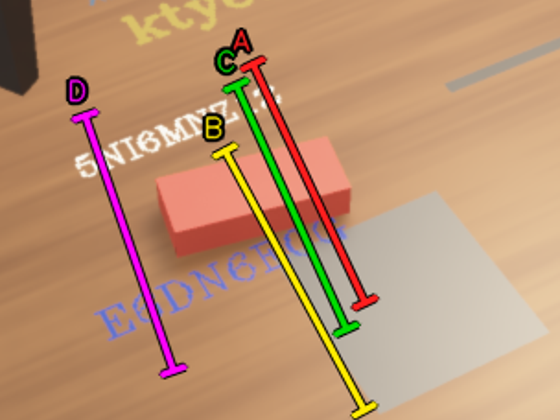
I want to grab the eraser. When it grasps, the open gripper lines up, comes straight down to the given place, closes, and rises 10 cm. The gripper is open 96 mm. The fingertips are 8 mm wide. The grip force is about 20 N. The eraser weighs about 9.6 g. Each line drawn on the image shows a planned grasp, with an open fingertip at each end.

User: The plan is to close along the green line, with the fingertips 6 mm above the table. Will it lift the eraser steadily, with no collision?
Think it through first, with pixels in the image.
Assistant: Open fingertips: (236, 85) and (346, 329)
Way in: clear.
The fingers overlap it by 5 mm from their tips.
Width at the pads: 20 mm
Once gripped, the pads press on it head-on.
Weight: about 9.6 g
Center of mass: (253, 196), 9 mm horizontally from the middle of where it's gripped
The pads can hold that.
Answer: Yes
